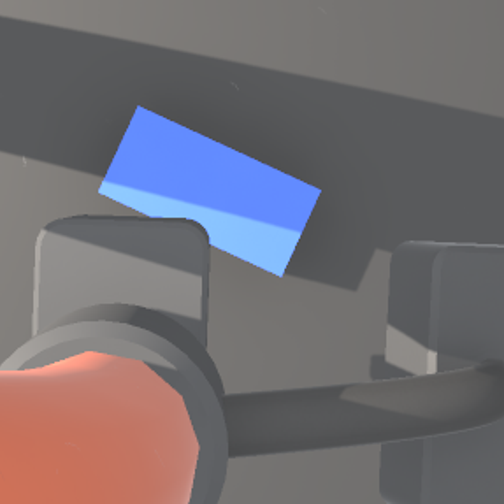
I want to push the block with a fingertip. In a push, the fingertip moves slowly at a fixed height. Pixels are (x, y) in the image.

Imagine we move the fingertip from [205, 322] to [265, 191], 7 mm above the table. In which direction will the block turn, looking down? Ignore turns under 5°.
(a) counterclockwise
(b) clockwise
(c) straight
a
